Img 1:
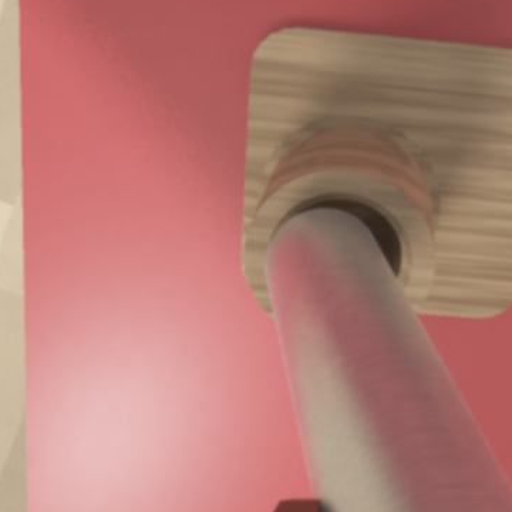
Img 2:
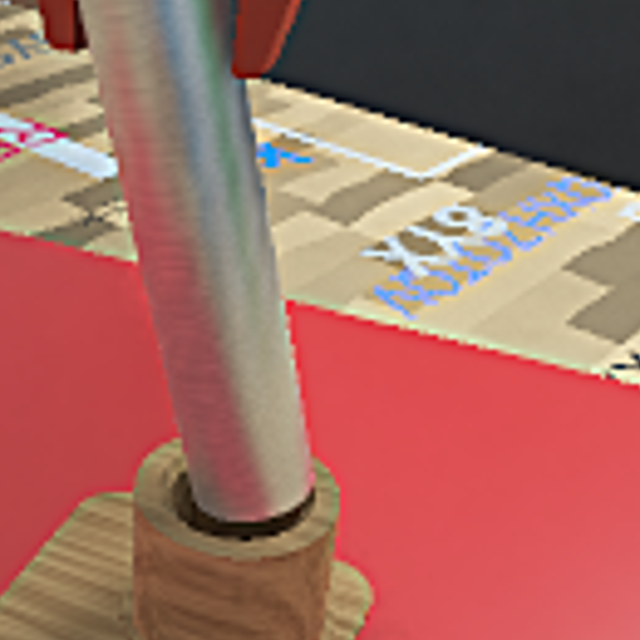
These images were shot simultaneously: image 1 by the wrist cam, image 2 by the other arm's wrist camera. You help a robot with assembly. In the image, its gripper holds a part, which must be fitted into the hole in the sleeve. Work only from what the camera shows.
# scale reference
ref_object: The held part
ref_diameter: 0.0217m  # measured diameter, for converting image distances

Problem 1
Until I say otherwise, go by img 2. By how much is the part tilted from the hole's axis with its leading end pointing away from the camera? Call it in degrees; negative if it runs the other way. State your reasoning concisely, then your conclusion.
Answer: If it were straight, the part would be seen about 52° from end-on
It's seen about 54° from end-on
Its rear end leans 54 - 52 = 2° farther from the camera, so its leading end points closer to the camera
So: -2
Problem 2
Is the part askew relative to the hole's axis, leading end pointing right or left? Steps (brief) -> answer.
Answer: Leading end at (252, 483)
50 mm back along its center line: (201, 229)
If it were straight, that would be at (274, 228)
The difference has a component of 72.7 px left
At about 6.43 px/mm, that's 72.7 / 6.43 = 11.3 mm
Its rear end leans asin(11.3 / 50) = 13° that way, so its leading end points right
So: Right
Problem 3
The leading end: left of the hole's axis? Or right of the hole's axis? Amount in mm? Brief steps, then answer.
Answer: Leading end at (252, 483), hole at (236, 489)
Gap along the axis ≈ 3.0 mm
Pushed straight in, it lands at (251, 496)
Its miss has a component of 15.9 px right
Scale that way ≈ 5.62 px/mm
Offset = 15.9 / 5.62 = 2.8 mm
So: Right, 2.8 mm
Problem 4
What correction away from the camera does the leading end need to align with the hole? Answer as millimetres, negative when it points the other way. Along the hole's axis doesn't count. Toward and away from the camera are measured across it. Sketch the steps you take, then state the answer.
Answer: Img 2: leading end at (252, 483), hole at (236, 489)
Img 1: leading end at (322, 262), hole at (339, 260)
Let g be the gap along the axis, d the offset away from img 2's camera, and s the offset to the right in img 2
s ≈ 2.8 mm
In img 2 it looks 1.3 mm out along the axis: 0.79 g + 0.62 d - 0.01 s = 1.3
In img 1 it looks 0.9 mm out along the axis: 0.41 g + 0.84 d + 0.36 s = 0.9
Solving: g = 2.9 mm, d = -1.5 mm
So: +1.5
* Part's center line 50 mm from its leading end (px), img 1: (371, 394)
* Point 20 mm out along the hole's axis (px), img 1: (332, 308)
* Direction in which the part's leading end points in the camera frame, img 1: [-0.24, -0.26, 0.93]
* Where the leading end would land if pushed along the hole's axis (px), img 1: (323, 256)
